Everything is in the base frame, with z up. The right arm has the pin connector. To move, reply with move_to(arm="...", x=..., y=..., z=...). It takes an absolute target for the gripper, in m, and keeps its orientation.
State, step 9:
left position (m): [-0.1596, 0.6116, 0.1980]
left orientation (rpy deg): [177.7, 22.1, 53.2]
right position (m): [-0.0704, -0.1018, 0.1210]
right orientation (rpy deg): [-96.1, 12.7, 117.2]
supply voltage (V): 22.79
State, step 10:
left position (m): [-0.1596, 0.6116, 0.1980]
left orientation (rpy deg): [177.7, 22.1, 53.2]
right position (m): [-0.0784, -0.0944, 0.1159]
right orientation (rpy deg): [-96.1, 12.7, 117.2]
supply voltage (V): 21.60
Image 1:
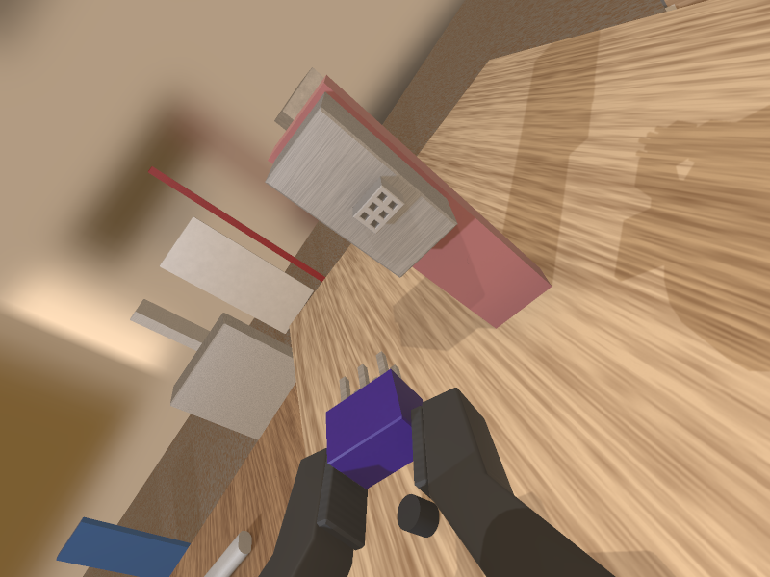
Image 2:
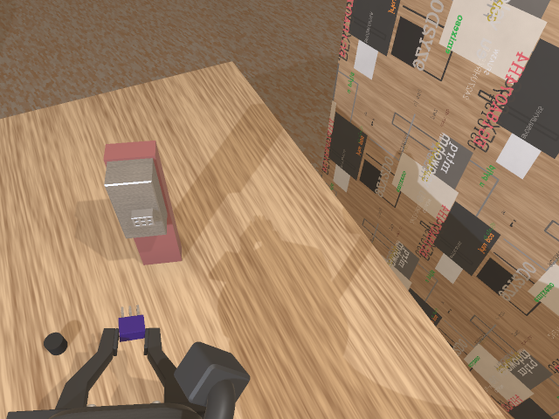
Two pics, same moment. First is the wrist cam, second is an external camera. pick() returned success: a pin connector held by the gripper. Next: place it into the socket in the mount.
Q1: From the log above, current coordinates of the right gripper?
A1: [-0.0784, -0.0944, 0.1159]
